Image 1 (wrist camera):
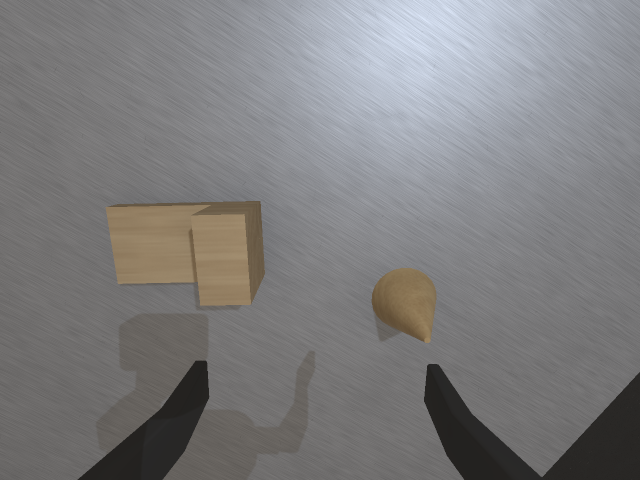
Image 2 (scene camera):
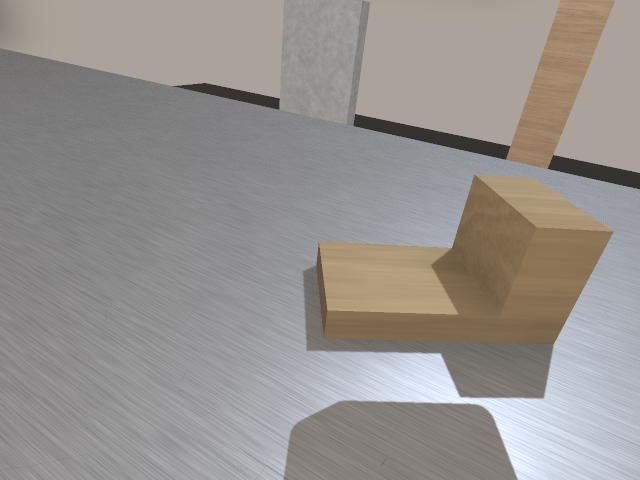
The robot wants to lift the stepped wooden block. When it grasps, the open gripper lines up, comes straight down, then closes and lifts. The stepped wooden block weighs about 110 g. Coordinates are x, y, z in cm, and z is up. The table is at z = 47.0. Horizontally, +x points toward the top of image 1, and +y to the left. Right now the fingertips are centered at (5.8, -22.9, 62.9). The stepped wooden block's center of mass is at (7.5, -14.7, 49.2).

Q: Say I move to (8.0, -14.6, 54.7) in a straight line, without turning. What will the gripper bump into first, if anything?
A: Nothing
